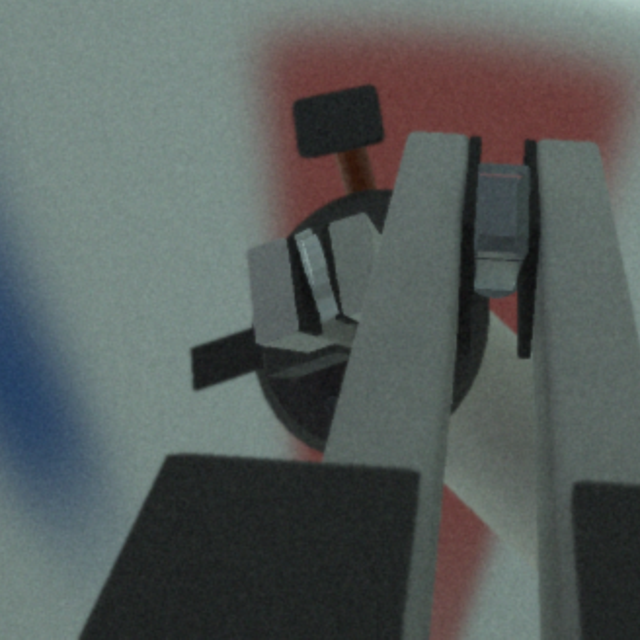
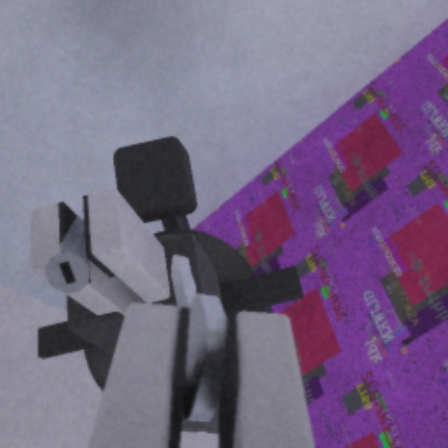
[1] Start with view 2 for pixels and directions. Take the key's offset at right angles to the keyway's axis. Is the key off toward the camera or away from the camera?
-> toward the camera
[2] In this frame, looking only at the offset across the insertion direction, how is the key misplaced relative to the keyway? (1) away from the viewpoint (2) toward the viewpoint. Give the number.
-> 2
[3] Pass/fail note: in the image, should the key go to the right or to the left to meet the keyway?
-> To the left
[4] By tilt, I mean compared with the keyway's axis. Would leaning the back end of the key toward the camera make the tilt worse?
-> Yes
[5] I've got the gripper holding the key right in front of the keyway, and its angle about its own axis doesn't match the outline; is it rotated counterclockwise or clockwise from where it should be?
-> It's rotated 30° clockwise from where it should be.
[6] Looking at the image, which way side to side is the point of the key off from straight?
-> Left
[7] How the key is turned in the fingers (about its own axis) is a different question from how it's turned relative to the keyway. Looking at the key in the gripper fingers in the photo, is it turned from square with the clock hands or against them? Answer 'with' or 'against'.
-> with
